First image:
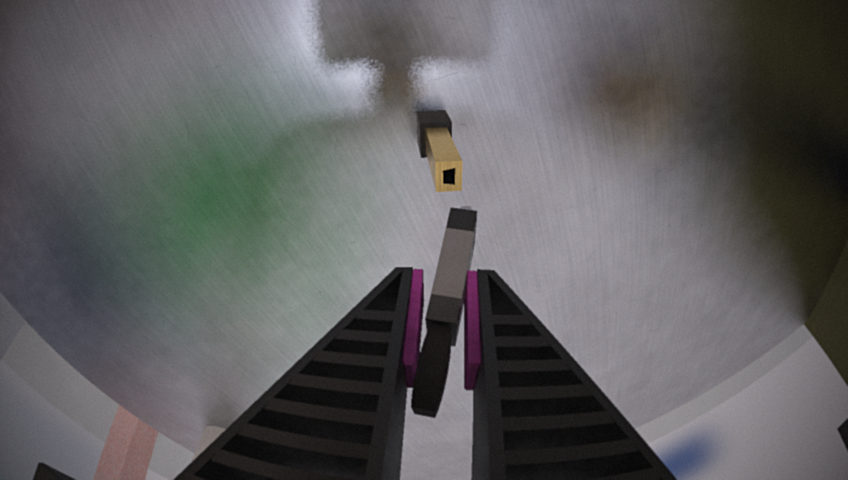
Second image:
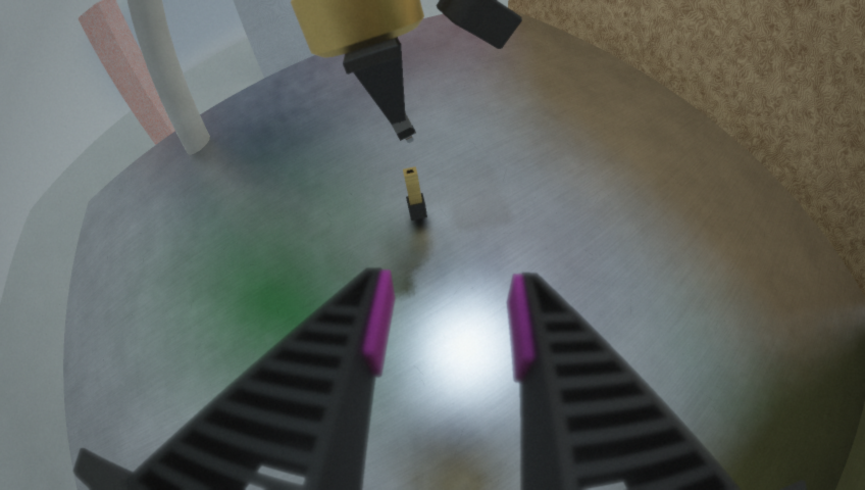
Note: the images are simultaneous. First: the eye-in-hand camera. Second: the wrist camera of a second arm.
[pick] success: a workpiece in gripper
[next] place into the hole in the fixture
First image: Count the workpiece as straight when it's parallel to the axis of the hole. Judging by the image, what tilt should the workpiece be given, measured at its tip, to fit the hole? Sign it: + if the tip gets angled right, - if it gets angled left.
-22°

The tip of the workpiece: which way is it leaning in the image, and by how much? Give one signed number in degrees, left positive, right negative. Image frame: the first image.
-22°

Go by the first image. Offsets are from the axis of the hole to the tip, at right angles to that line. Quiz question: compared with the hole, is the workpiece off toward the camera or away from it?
Toward it

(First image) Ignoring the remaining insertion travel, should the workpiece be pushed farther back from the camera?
Yes.

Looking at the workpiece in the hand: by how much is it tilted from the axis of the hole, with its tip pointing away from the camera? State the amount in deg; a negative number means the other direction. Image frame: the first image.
-11

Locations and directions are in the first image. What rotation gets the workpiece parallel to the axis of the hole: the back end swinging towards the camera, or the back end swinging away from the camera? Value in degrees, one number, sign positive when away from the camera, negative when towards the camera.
-11

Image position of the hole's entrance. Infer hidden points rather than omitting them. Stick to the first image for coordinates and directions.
[449, 176]

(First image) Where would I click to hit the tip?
[466, 210]

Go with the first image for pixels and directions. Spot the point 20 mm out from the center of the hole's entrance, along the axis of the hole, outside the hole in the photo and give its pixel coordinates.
[460, 211]

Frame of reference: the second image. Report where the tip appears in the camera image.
[411, 141]

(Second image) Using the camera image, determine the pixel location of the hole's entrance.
[410, 171]

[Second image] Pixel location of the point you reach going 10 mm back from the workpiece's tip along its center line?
[404, 129]

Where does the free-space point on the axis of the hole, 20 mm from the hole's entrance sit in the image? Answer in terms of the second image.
[406, 151]

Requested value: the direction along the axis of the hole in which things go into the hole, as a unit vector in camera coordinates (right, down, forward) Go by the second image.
[0.08, 0.54, 0.84]

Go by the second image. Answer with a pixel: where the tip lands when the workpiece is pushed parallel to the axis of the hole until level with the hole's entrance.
[416, 170]

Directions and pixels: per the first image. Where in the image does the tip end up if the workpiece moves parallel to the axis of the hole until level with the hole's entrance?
[448, 162]

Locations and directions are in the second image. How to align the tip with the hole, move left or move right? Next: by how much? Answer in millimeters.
4.5 mm left

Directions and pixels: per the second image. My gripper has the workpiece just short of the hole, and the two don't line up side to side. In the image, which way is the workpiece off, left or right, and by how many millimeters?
Right, 4.5 mm
